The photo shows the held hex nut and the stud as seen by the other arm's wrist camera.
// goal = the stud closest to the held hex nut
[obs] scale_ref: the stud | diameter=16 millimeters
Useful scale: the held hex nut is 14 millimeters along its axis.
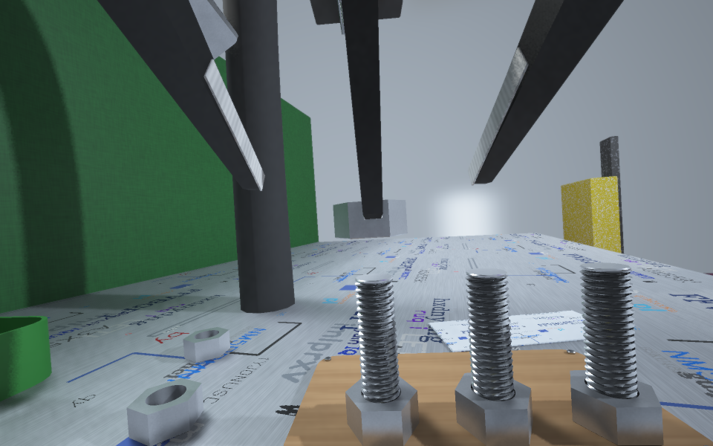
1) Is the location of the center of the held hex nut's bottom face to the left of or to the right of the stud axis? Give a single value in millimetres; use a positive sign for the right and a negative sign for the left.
0.0
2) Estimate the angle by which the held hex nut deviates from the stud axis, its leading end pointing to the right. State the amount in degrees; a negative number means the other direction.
0
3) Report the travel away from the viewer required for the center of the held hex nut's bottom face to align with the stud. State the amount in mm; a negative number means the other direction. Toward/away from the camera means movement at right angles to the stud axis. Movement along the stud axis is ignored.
0.0
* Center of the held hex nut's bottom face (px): [371, 235]
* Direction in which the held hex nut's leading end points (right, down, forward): [0.06, 1.00, 0.02]
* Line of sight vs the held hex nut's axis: 86°
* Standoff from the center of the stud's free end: 16.7 mm
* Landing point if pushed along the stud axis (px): [373, 276]
